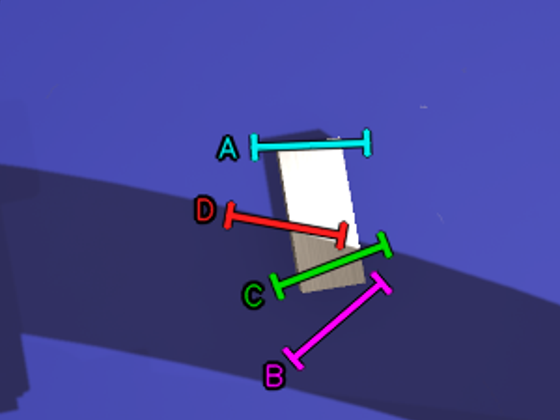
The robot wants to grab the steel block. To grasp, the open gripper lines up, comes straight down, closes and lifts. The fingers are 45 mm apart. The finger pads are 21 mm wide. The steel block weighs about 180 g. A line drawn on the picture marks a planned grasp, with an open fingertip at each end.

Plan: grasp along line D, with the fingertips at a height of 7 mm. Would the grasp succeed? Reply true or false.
false
